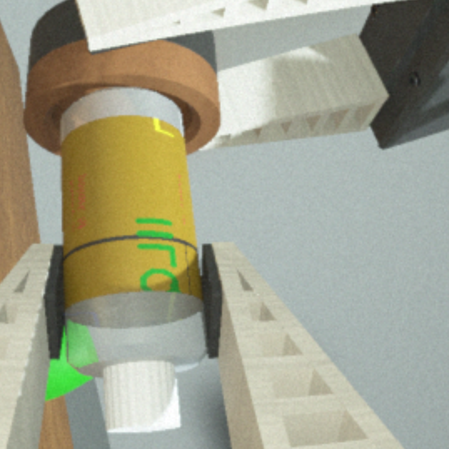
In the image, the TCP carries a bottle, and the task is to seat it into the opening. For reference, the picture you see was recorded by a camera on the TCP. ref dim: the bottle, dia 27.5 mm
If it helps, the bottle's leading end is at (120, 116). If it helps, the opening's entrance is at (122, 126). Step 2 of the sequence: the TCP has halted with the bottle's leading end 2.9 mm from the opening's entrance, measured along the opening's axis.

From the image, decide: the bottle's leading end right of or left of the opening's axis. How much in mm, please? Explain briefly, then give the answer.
Leading end at (120, 116), opening at (122, 126)
Gap along the axis ≈ 2.9 mm
Pushed straight in, it lands at (120, 104)
Its miss has a component of 1.8 px left
Scale that way ≈ 4.19 px/mm
Offset = 1.8 / 4.19 = 0.4 mm
Answer: left, 0.4 mm

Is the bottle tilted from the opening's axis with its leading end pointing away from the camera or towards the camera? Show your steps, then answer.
Leading end at (120, 116)
50 mm back along its center line: (135, 332)
If it were straight, that would be at (120, 336)
The difference has a component of 2.8 px towards the camera
At about 0.78 px/mm, that's 2.8 / 0.78 = 3.6 mm
Its rear end leans asin(3.6 / 50) = 4° that way, so its leading end points away from the camera
Answer: away

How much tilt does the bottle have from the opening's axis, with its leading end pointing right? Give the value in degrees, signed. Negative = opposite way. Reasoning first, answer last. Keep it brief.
Leading end at (120, 116)
50 mm back along its center line: (135, 332)
If it were straight, that would be at (120, 336)
The difference has a component of 15.1 px right
At about 5.07 px/mm, that's 15.1 / 5.07 = 3.0 mm
Its rear end leans asin(3.0 / 50) = 3° that way, so its leading end points left
Answer: -3

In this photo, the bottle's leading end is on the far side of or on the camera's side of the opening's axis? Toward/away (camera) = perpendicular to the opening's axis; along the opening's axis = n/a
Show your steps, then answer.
Leading end at (120, 116), opening at (122, 126)
Gap along the axis ≈ 2.9 mm
Pushed straight in, it lands at (120, 104)
Its miss has a component of 22.1 px towards the camera
Scale that way ≈ 1.99 px/mm
Offset = 22.1 / 1.99 = 11.1 mm
Answer: camera's side

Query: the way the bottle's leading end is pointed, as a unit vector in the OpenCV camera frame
[-0.07, -0.84, 0.53]
